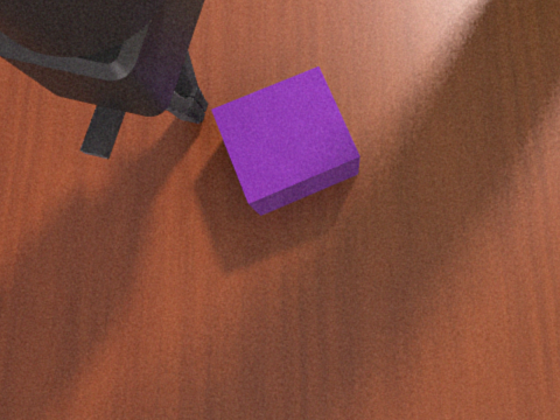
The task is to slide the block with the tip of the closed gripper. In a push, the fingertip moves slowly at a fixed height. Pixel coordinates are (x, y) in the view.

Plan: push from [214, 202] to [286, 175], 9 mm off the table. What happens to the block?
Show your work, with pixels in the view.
In the view, it goes mostly right.
The center of mass is at [288, 143]. Projected to the push's height, it's at [290, 149].
The push's line passes below the center of mass.
Pushing right, below the center of mass, turns it counterclockwise.
Answer: It slides, and turns counterclockwise by about 20° (seen from above).
